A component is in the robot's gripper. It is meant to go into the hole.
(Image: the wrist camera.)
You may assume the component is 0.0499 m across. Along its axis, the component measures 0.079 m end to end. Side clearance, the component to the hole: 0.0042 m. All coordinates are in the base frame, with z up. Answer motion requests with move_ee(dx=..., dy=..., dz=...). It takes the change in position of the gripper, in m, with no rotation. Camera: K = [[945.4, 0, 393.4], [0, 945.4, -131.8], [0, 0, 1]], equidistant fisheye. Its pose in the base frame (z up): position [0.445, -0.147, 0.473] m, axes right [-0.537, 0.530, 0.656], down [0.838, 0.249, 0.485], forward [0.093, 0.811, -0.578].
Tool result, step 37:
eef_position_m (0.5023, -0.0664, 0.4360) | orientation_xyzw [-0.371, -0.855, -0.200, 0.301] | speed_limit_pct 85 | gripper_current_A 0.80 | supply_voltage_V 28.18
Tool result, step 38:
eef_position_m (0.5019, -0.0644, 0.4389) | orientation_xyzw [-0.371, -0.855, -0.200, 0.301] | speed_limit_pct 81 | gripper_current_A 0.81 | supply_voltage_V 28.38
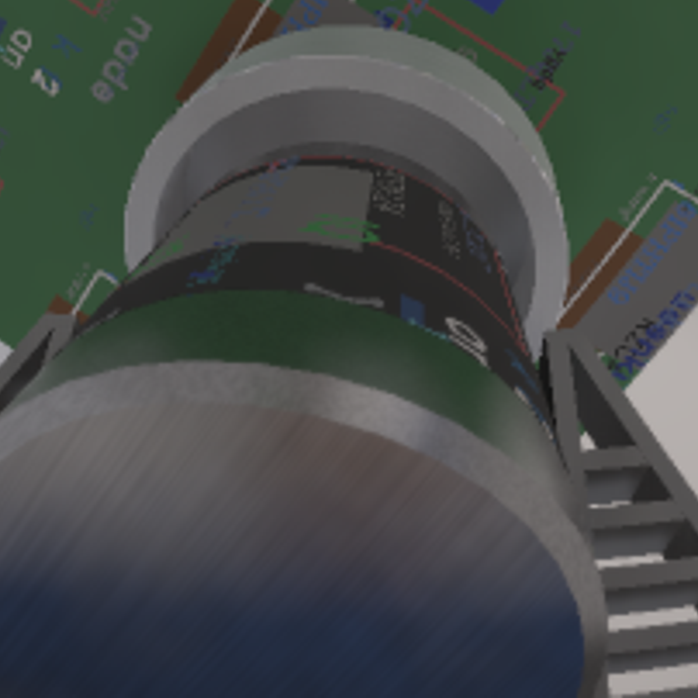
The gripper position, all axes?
(0.5019, -0.0644, 0.4389)

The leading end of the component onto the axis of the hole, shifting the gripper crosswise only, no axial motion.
move_ee(dx=-0.0024, dy=-0.0008, dz=-0.0012)

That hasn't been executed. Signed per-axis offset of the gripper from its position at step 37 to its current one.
(-0.0004, 0.0020, 0.0029)
